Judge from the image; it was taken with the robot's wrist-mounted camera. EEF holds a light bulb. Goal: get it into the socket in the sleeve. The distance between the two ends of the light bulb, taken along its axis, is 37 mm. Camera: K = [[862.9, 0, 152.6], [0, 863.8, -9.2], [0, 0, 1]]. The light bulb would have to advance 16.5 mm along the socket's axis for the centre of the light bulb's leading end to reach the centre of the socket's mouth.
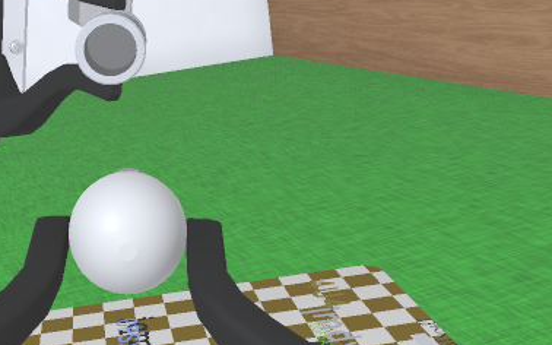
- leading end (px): (128, 193)
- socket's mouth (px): (110, 49)
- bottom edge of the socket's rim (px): (110, 76)
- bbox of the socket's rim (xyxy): [84, 23, 136, 76]
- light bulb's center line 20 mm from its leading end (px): (128, 222)
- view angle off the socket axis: 7°
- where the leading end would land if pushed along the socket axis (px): (130, 174)
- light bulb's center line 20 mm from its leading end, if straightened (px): (125, 222)
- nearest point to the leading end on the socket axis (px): (106, 58)
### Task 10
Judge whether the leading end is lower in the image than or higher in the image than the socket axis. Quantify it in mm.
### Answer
29.8 mm lower
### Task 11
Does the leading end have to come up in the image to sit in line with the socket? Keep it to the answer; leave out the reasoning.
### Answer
yes
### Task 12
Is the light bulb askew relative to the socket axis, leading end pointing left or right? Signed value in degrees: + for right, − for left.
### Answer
-1
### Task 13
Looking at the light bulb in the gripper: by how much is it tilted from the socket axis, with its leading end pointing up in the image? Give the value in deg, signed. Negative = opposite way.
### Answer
0
